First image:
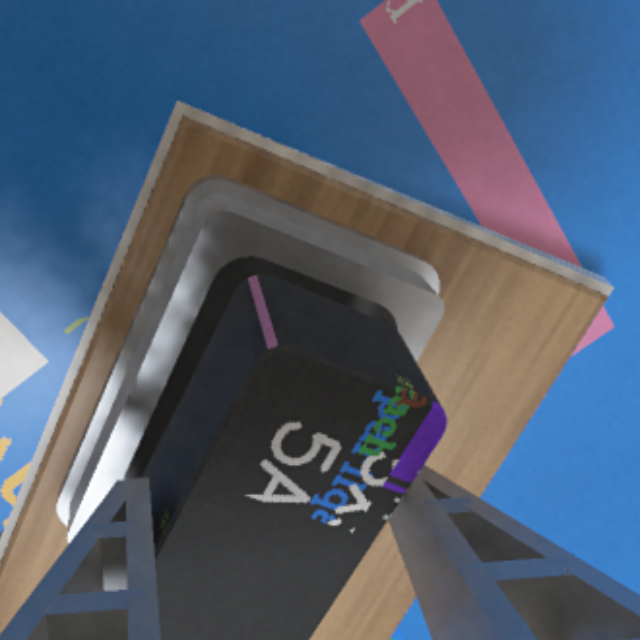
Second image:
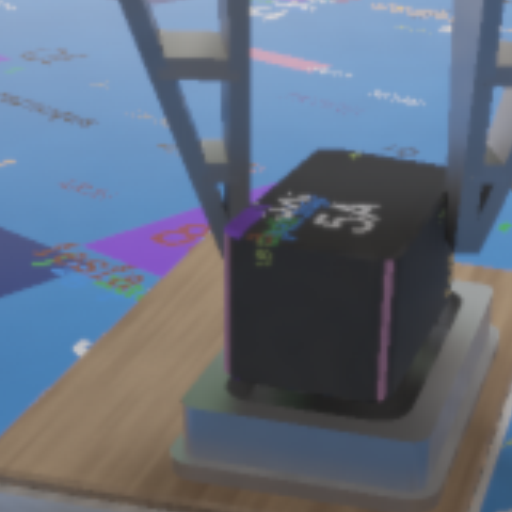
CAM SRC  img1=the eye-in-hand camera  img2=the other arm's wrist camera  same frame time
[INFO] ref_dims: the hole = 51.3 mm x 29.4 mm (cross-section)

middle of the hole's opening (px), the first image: (247, 429)
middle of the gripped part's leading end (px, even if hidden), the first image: (256, 435)
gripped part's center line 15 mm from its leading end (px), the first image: (268, 490)
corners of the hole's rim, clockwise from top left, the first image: (228, 244), (411, 316), (263, 582), (97, 533)
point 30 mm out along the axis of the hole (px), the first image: (279, 545)
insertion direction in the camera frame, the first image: [-0.09, -0.46, 0.88]
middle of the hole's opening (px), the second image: (354, 338)
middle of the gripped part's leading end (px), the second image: (346, 332)
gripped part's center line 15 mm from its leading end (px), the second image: (350, 247)
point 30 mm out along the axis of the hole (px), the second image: (359, 167)
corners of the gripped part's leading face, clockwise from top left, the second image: (316, 271), (451, 293), (383, 406), (220, 378)
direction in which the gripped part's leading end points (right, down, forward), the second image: [-0.12, 0.88, 0.46]
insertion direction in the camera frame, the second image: [-0.10, 0.86, 0.49]
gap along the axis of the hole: 1.1 mm
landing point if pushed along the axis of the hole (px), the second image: (346, 337)
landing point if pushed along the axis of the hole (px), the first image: (255, 431)
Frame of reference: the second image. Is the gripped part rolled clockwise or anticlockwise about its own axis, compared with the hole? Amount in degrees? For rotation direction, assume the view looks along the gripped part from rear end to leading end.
clockwise, 1.1°
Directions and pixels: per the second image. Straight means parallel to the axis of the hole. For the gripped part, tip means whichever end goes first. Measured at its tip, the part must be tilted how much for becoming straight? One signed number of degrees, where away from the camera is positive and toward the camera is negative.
+1.8°
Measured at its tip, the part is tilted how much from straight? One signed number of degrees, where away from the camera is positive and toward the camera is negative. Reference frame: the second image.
-1.8°
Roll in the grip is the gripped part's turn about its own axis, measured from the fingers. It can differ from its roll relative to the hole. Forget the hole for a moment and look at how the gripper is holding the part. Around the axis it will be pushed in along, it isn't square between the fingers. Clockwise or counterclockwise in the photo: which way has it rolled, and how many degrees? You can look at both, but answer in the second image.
clockwise, 26.0 degrees
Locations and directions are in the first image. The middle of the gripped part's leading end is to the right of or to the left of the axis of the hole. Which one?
right
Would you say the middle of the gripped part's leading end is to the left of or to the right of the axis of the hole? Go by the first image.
right
